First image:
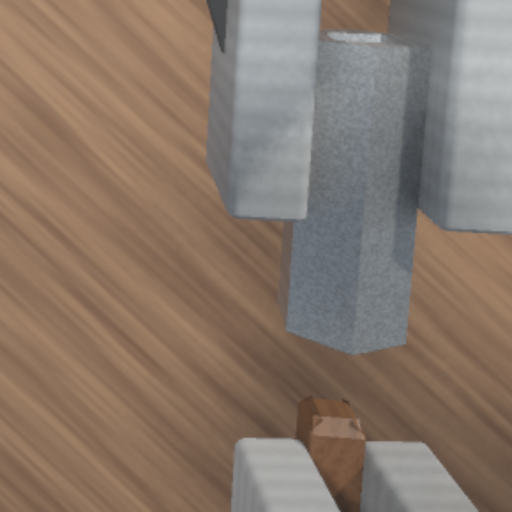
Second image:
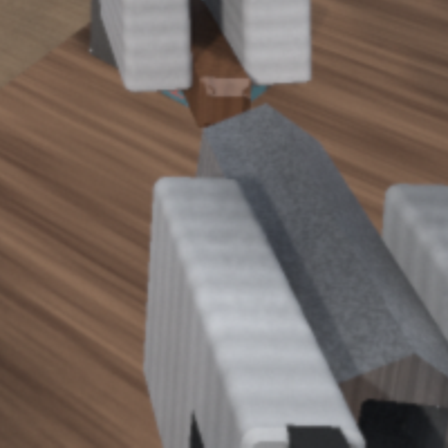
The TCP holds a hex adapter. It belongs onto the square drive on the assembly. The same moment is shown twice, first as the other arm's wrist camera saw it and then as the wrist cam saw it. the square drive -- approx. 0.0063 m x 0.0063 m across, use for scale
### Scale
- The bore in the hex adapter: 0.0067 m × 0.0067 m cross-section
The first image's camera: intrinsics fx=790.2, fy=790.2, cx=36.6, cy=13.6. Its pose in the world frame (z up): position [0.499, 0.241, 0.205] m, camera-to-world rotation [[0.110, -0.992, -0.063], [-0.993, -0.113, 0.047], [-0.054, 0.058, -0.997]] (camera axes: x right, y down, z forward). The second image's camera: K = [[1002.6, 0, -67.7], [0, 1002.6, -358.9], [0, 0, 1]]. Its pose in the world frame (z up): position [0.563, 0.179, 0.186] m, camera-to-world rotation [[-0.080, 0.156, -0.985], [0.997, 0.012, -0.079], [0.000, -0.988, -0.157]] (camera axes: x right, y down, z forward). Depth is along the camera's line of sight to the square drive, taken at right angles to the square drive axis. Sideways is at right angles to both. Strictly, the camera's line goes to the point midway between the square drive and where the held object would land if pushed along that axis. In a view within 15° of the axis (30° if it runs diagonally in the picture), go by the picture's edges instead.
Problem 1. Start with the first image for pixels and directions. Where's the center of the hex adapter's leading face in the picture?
[338, 323]

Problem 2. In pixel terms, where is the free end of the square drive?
[331, 408]

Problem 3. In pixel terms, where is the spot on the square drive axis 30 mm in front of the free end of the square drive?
[350, 163]

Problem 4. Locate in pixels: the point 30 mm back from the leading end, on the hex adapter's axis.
[358, 71]

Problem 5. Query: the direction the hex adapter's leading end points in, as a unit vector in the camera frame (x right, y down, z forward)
[-0.03, 0.99, 0.12]

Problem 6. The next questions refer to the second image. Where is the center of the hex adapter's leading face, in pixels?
[255, 166]

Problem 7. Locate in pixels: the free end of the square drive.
[227, 109]

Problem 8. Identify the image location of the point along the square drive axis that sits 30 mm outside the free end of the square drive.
[325, 297]

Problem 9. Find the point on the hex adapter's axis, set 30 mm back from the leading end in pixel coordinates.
[376, 399]

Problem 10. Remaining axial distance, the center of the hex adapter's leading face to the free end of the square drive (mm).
10.6 mm

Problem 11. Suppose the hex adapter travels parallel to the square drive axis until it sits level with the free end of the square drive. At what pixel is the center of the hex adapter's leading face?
[227, 111]

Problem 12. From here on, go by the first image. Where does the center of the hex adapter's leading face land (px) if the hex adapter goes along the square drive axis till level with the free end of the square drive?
[331, 407]

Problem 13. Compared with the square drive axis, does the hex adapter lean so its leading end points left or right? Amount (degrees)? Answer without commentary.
0 deg

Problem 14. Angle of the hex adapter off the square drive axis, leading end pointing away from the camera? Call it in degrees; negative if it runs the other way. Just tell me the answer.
0

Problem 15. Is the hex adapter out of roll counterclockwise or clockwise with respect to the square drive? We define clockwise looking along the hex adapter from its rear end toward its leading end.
Clockwise

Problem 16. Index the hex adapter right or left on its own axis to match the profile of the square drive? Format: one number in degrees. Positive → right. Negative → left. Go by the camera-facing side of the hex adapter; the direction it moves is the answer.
5

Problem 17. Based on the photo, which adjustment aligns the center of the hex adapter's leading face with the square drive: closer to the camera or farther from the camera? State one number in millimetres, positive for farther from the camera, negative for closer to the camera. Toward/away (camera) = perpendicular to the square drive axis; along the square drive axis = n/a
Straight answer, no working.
-0.2

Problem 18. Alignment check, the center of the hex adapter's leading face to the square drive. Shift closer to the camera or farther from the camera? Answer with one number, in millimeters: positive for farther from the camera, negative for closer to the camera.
-0.2
